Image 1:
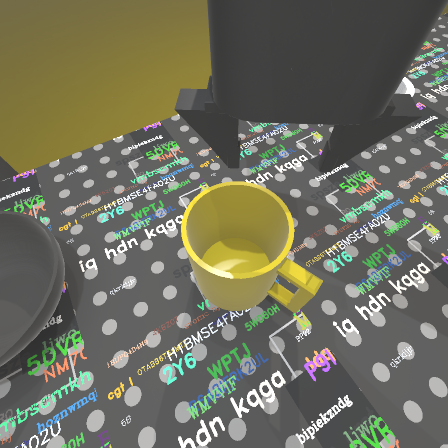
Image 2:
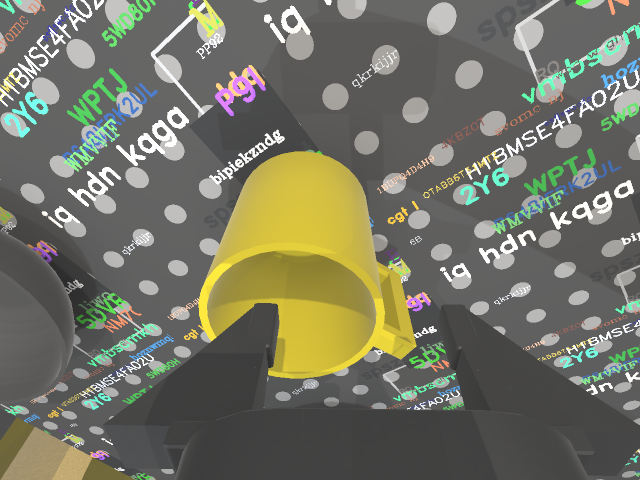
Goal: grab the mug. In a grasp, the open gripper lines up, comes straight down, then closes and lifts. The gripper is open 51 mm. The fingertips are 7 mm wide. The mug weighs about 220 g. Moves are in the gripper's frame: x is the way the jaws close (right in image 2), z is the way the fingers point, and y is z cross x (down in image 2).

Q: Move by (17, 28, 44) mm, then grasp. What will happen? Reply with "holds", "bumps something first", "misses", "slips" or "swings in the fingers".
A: holds
